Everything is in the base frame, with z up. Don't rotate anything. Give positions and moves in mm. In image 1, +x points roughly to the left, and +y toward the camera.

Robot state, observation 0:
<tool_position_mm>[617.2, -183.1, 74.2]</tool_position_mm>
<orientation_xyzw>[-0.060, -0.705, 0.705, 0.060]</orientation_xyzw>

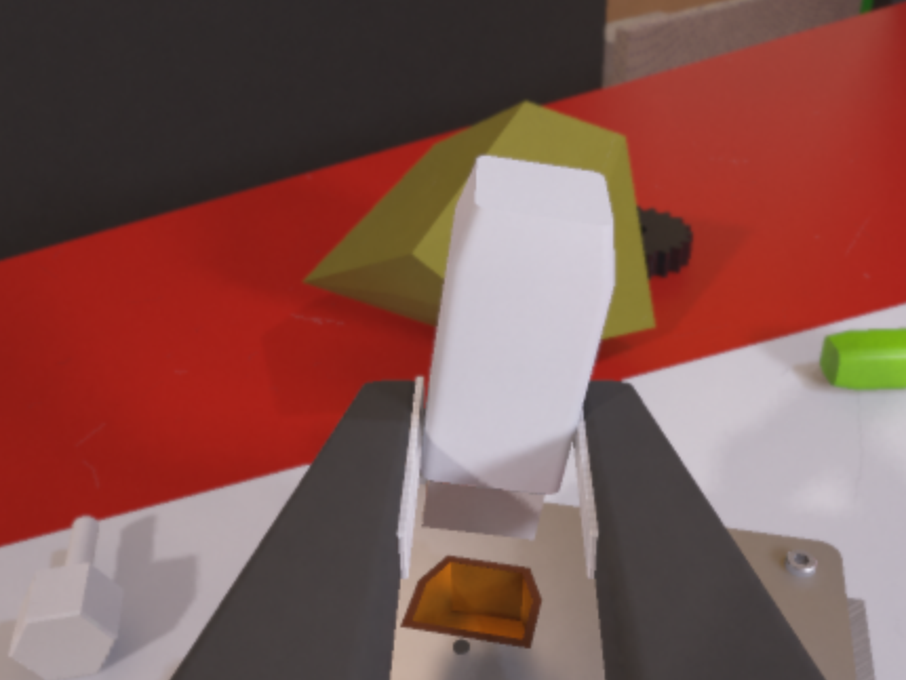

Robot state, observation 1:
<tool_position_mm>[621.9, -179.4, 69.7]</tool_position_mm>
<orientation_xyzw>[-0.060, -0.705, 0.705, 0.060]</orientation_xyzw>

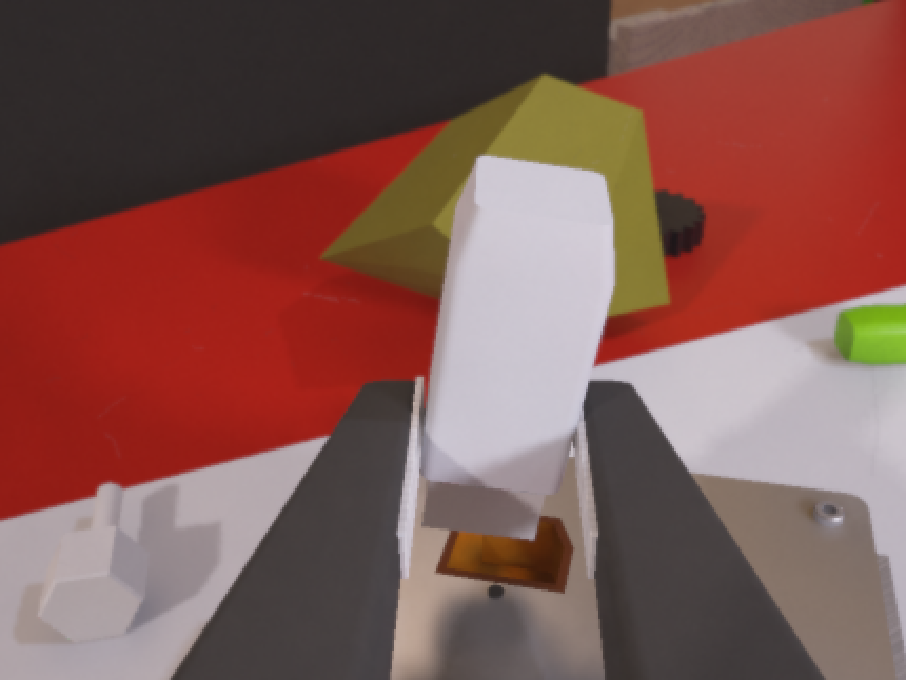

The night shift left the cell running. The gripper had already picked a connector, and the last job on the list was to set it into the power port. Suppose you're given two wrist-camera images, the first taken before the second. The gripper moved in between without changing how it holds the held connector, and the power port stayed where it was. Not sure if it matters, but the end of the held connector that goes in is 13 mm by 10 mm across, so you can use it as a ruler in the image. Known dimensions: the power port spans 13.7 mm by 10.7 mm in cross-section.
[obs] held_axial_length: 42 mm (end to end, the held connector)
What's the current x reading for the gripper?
621.9 mm

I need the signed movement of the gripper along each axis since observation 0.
[4.7, 3.7, -4.5]
